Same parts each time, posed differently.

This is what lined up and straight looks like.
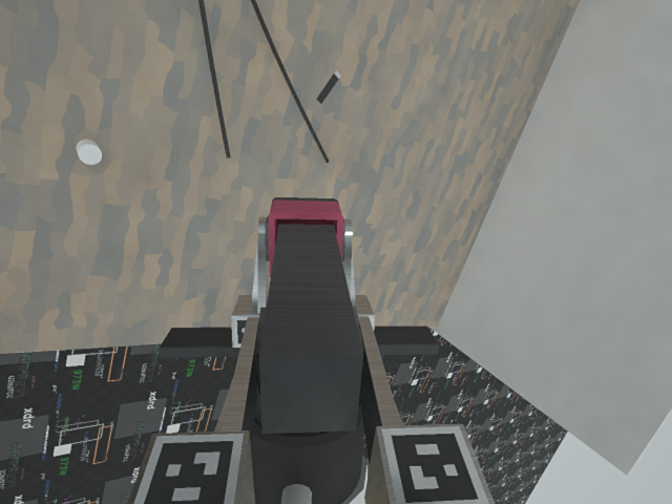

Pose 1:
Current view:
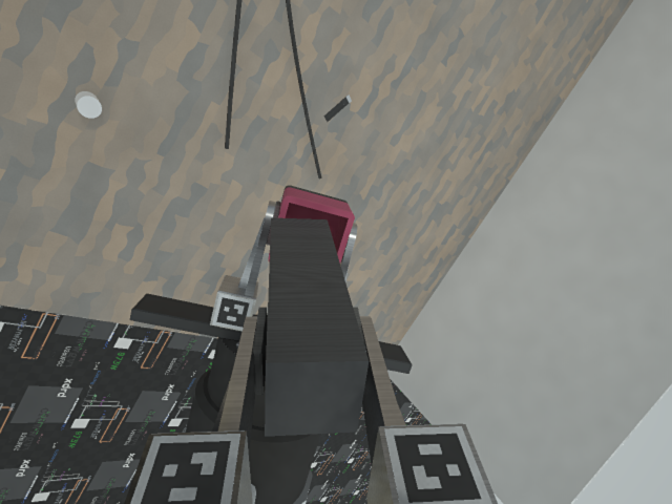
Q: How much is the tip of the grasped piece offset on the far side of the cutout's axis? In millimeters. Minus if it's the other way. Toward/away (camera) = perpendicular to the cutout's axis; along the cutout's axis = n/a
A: 0.6

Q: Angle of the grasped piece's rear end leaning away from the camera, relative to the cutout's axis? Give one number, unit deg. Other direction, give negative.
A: 5.9

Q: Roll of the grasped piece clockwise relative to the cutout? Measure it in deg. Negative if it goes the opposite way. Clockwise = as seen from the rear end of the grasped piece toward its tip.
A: -12.2

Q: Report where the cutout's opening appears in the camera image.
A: (311, 238)

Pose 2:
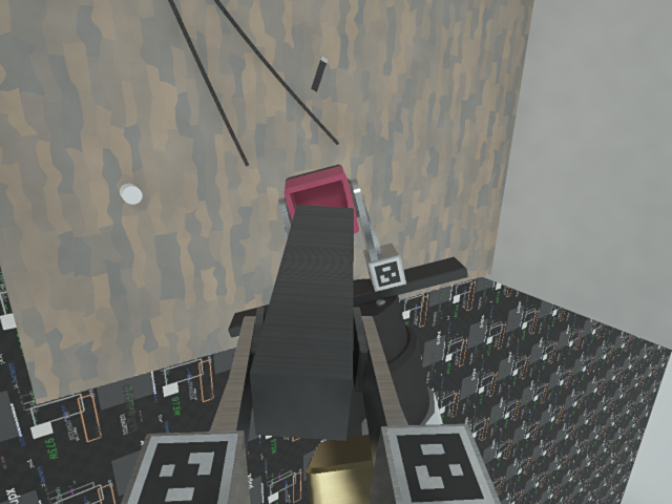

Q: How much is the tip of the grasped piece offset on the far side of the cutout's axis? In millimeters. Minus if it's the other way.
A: -2.2

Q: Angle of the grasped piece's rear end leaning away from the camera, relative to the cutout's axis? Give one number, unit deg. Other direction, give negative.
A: 7.8

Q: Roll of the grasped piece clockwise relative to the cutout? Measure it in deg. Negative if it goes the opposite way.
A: 16.6

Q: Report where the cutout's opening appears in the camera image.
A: (322, 211)
